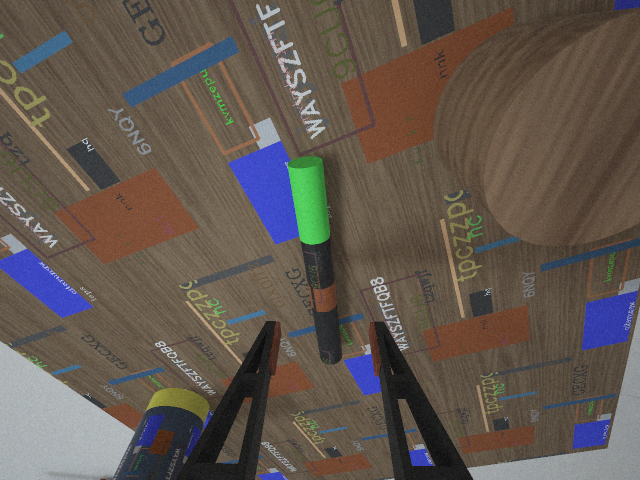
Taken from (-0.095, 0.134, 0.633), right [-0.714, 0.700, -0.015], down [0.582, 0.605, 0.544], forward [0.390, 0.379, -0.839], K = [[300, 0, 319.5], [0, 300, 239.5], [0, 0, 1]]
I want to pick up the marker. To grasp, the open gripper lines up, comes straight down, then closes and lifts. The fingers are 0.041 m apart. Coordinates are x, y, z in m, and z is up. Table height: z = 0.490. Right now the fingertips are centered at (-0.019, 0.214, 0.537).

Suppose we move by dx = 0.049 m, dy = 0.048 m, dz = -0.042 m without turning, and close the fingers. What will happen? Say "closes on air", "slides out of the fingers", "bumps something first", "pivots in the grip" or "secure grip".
secure grip

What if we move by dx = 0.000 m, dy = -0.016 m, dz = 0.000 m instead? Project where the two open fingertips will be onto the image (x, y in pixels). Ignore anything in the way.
(253, 309) and (345, 309)

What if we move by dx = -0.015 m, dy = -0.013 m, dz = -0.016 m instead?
(286, 272) and (372, 272)

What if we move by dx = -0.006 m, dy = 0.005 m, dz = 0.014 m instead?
(294, 353) and (391, 354)

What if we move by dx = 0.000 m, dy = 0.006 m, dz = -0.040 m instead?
(297, 278) and (367, 278)

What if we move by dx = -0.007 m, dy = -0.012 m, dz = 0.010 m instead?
(268, 323) and (367, 323)

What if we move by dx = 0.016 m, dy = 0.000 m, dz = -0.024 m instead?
(267, 307) and (341, 307)
